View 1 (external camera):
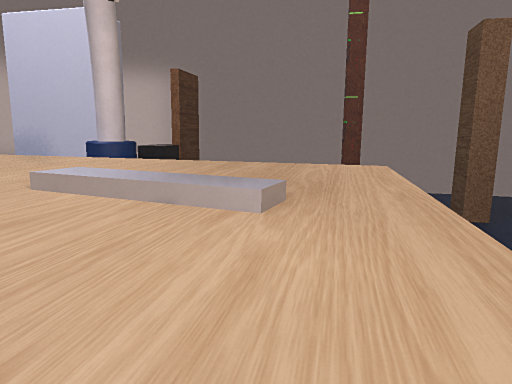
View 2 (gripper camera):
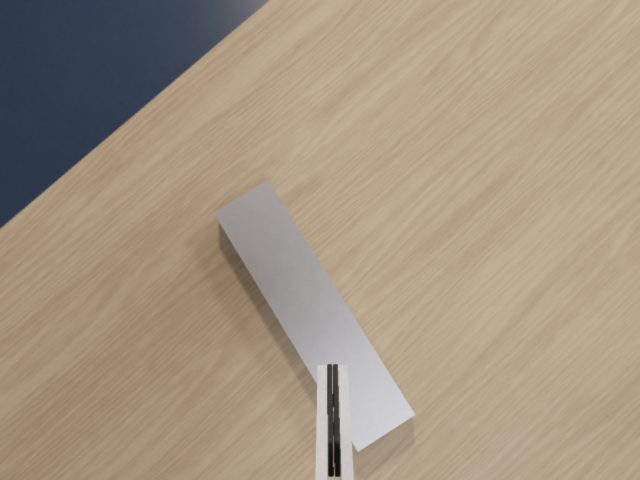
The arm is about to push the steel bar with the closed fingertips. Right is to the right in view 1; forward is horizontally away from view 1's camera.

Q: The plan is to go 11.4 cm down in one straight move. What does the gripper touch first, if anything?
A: The steel bar
